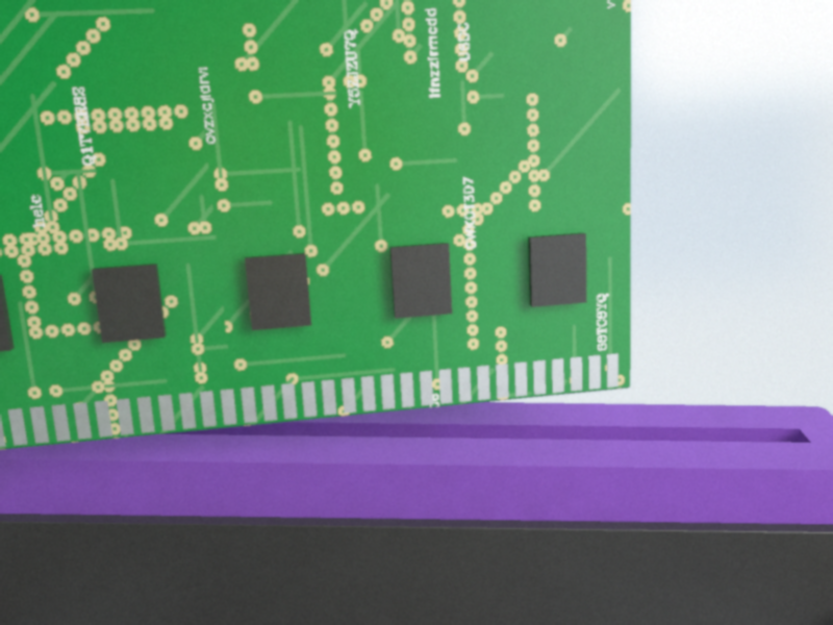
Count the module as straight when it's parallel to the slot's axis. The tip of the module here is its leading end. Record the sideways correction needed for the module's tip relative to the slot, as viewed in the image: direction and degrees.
Left, 2°

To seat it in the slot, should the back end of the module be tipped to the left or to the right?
right

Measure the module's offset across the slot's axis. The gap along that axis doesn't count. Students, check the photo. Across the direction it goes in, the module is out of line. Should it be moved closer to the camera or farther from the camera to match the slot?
Farther

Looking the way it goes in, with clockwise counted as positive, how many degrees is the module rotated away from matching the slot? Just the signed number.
-8

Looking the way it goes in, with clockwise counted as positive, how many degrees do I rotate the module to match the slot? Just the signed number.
+8

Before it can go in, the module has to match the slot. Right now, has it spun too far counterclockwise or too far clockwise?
counterclockwise

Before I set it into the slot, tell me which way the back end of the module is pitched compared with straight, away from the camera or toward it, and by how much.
Away from the camera by 11°

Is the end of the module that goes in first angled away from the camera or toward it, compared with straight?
toward

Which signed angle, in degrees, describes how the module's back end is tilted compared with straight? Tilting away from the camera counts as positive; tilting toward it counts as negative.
+11°

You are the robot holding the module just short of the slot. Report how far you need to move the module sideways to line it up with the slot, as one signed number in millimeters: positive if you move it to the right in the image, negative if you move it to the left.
+21.6 mm

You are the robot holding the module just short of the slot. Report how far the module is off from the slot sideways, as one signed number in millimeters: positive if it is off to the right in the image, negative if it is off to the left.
-21.6 mm
